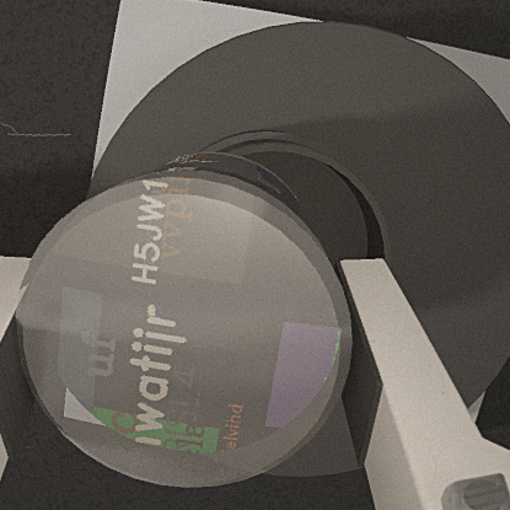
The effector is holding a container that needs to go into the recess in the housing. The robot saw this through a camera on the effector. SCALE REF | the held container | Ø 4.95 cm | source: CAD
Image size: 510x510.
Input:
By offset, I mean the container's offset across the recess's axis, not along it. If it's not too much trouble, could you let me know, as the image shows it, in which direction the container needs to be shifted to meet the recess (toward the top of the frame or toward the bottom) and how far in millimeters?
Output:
Toward the bottom of the frame, 4.0 mm
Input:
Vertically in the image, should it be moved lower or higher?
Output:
Lower
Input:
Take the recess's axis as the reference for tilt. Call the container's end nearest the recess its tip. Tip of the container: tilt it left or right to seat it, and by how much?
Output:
Left by 3°
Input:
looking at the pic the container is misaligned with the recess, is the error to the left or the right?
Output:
to the left
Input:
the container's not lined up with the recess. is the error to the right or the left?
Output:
to the left
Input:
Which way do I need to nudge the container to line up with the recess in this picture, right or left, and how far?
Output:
Right, 14.9 mm
